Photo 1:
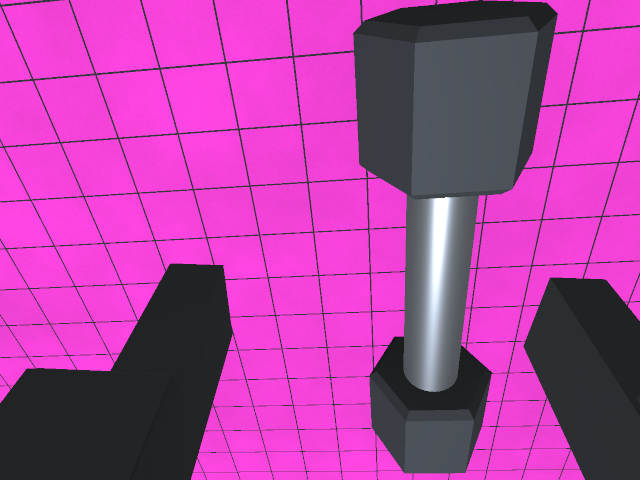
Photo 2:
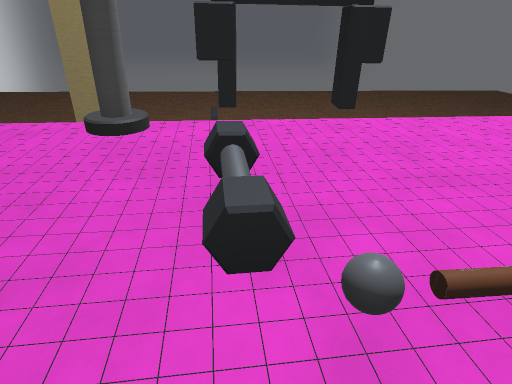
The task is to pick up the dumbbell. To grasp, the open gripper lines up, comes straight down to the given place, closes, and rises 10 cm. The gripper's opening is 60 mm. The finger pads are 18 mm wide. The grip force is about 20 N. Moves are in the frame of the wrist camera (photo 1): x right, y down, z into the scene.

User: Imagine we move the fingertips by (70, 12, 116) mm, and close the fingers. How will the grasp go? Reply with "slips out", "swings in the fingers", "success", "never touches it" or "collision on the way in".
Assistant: collision on the way in
